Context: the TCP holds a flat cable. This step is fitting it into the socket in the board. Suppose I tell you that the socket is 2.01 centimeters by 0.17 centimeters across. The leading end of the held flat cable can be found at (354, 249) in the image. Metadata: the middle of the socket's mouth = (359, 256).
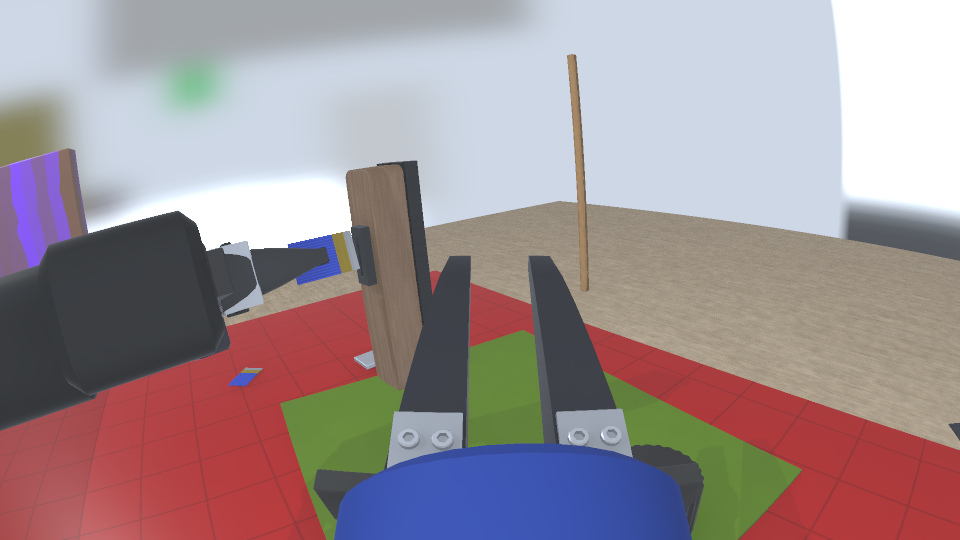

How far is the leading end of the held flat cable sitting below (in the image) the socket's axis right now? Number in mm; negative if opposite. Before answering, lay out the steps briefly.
Tip at (354, 249), socket at (359, 256)
Gap along the axis ≈ 2.0 mm
Pushed straight in, it lands at (358, 248)
Its miss has a component of 8.1 px toward the top of the picture
Scale that way ≈ 2.06 px/mm
Offset = 8.1 / 2.06 = 3.9 mm
=> -3.9
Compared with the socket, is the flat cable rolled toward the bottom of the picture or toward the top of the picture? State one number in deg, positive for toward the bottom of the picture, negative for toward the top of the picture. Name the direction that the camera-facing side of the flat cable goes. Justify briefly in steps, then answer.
Across its tip, its midline runs from (349, 230) to (359, 268)
Matched to the socket, that would run from (352, 230) to (357, 268)
So it's rolled about 16° toward the top of the picture
=> -16
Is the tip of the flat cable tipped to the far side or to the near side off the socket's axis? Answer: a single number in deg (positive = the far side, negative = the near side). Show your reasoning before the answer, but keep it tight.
If it were straight, the flat cable would be seen about 65° from end-on
It's seen about 64° from end-on
Its back end leans 65 - 64 = 1° to the near side, so its tip points to the far side
=> 1
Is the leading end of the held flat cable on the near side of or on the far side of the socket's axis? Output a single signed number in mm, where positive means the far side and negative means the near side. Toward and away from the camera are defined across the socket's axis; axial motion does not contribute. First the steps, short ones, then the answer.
Tip at (354, 249), socket at (359, 256)
Gap along the axis ≈ 2.0 mm
Pushed straight in, it lands at (358, 248)
Its miss has a component of 0.9 px to the near side
Scale that way ≈ 0.89 px/mm
Offset = 0.9 / 0.89 = 1.0 mm
=> -1.0
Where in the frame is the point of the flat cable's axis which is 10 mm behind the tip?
(336, 253)
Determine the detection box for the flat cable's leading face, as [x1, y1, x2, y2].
[349, 230, 360, 268]
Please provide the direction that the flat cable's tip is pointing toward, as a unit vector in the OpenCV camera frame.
[0.73, -0.23, 0.64]
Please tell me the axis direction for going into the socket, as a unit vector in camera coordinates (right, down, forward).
[0.73, -0.25, 0.63]
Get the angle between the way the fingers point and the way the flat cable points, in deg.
1°
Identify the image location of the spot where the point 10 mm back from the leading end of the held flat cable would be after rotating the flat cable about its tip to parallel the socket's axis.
(336, 254)
